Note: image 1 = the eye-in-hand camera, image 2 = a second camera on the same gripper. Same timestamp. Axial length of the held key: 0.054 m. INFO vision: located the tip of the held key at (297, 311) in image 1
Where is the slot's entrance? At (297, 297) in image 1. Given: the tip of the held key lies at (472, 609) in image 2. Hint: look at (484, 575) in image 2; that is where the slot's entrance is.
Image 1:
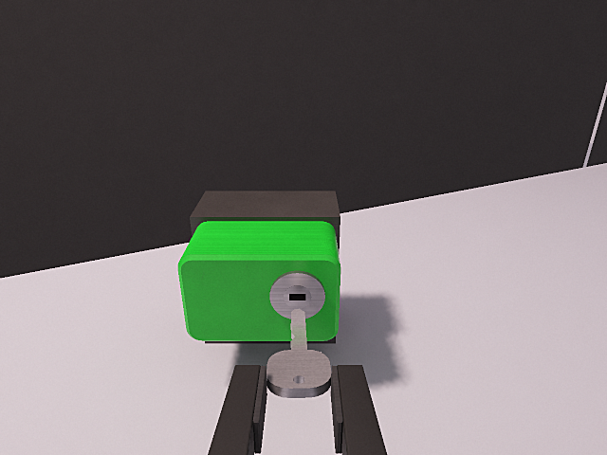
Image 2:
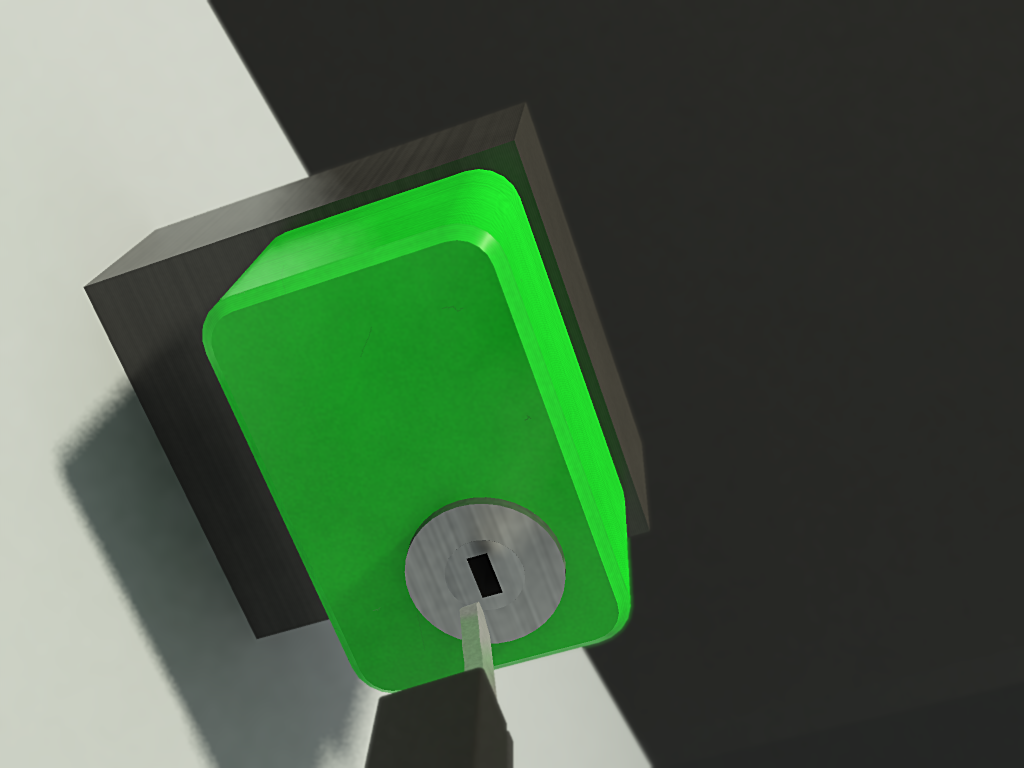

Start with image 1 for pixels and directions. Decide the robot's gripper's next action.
Tilt the held key's back end 8° to the far side, pivoting on its tip. Shift the held key 1.1 mm to the near side. Then push it straight in.
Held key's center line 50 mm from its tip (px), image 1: (299, 385)
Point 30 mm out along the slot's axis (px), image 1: (296, 340)
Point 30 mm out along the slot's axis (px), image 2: (467, 690)
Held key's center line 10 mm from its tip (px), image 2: (476, 646)
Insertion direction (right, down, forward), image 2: [0.06, -0.38, 0.92]
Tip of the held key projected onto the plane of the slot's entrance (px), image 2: (478, 577)
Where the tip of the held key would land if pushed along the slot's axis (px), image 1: (297, 299)
